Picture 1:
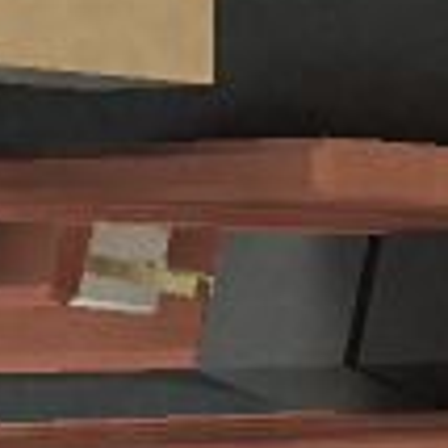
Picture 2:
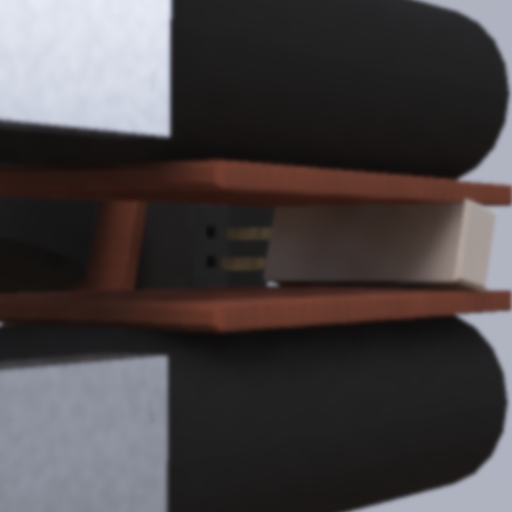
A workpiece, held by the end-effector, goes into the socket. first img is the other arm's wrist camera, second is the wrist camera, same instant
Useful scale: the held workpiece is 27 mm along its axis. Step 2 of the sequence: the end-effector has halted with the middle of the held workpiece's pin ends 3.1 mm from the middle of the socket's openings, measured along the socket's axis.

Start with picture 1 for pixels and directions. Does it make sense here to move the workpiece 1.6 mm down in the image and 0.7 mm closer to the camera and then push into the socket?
Not yet. Swing the workpiece's tail end 11° down in the image and 3° closer to the camera, pivoting on its tip. Roll it 13° counterclockwise, as seen from its tail end. Then make that move, and push it straight in.

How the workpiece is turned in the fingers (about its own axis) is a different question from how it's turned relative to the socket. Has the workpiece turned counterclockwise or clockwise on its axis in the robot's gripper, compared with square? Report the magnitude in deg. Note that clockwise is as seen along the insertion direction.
13° clockwise

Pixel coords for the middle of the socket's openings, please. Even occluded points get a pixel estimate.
(274, 332)

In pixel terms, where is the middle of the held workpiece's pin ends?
(226, 291)

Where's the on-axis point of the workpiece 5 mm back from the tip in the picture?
(140, 272)

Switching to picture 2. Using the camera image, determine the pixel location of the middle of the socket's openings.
(211, 247)

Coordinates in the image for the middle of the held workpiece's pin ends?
(227, 249)

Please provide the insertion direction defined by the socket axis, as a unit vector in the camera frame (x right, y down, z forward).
[-0.88, 0.00, 0.47]

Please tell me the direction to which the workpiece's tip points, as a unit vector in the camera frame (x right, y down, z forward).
[-0.78, 0.01, 0.63]

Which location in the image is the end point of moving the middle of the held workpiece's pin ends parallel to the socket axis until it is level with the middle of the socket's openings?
(198, 248)

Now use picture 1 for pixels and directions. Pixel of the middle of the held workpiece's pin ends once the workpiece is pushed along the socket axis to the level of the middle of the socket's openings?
(285, 289)

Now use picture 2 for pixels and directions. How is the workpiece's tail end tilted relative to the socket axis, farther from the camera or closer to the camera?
Closer

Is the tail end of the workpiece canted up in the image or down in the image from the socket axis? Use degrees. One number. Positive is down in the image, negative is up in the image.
-1
